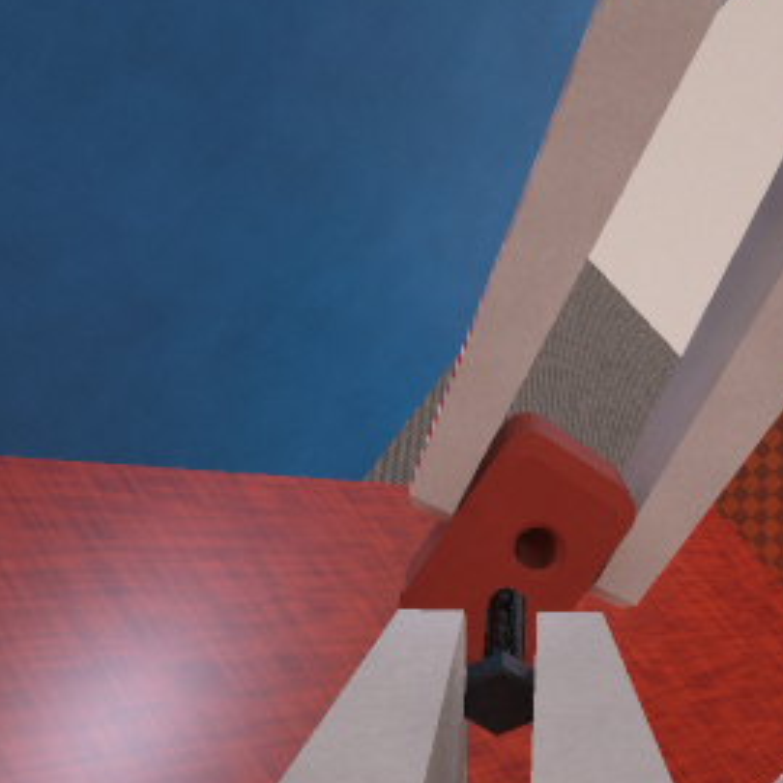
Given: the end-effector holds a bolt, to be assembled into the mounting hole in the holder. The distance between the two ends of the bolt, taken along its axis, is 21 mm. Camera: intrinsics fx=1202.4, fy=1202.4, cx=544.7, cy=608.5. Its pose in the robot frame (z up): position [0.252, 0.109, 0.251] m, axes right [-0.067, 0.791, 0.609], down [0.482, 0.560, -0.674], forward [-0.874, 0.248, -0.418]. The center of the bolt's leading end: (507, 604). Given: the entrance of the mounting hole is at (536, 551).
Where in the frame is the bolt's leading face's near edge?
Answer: (506, 586)
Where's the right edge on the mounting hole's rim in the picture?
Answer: (559, 549)
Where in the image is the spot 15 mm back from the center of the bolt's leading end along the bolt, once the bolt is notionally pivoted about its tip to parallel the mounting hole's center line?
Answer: (509, 655)
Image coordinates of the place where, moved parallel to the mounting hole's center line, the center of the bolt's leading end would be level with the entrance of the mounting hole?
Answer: (506, 563)
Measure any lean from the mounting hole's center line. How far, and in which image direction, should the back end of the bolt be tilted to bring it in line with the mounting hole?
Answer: 3° to the right
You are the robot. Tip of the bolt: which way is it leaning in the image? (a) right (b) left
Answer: a
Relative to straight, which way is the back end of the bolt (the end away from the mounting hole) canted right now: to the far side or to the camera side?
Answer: Far side
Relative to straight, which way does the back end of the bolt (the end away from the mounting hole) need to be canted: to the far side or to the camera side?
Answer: Camera side
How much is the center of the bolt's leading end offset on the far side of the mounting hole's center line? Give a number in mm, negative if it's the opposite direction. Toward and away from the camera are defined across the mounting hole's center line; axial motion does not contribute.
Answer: 1
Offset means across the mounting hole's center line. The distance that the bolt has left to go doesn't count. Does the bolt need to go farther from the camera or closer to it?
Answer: Closer to the camera, by 1 mm.
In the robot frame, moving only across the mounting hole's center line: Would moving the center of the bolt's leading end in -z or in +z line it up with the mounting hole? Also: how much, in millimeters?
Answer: 3 mm +z
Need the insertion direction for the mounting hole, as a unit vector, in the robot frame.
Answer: [-0.98, 0.02, -0.20]
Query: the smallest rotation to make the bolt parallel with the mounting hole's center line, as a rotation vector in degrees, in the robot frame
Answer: [0, -7, -2]
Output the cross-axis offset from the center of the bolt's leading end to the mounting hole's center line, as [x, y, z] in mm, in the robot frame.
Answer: [-0.6, 1.9, 3.2]
